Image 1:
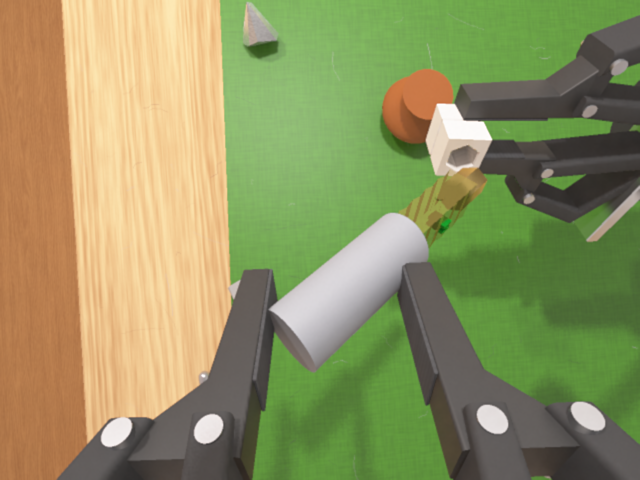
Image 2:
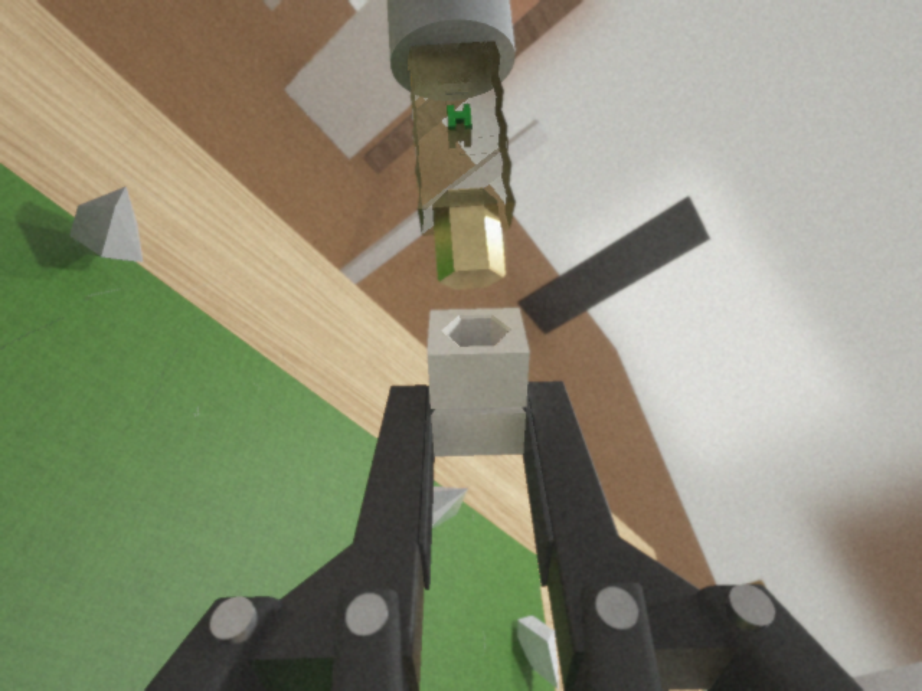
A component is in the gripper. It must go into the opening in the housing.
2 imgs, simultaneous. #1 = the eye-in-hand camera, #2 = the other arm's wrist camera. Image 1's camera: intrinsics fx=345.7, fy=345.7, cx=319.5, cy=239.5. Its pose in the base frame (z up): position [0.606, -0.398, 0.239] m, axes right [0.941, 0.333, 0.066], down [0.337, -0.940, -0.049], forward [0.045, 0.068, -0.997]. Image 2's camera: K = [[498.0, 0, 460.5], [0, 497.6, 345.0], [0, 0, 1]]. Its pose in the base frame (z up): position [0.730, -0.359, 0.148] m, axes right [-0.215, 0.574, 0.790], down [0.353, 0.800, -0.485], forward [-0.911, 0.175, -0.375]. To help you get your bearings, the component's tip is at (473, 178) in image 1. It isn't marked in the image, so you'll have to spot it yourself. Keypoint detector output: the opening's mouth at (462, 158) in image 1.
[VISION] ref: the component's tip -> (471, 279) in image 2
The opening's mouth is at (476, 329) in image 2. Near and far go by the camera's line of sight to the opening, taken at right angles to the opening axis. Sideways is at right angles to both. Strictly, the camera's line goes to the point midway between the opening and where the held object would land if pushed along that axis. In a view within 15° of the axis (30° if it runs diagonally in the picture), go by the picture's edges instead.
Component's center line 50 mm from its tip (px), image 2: (448, 12)
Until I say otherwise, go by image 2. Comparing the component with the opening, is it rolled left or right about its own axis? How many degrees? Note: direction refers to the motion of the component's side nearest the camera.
Right, 1.9°
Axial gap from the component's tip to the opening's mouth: 10.2 mm
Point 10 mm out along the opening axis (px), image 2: (476, 276)
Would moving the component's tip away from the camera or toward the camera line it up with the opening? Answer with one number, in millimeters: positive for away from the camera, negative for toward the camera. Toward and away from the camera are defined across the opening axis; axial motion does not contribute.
+1.6
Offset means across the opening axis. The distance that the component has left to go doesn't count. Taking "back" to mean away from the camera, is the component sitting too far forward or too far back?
too far forward
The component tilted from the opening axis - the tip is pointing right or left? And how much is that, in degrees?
Right, 4.2°
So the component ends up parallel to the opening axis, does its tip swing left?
Yes
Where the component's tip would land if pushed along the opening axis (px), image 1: (466, 160)
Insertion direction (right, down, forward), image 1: [0.03, -0.77, 0.63]
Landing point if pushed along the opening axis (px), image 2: (472, 334)
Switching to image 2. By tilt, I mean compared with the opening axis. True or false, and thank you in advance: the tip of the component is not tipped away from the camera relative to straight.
True
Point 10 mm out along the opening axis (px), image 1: (469, 176)
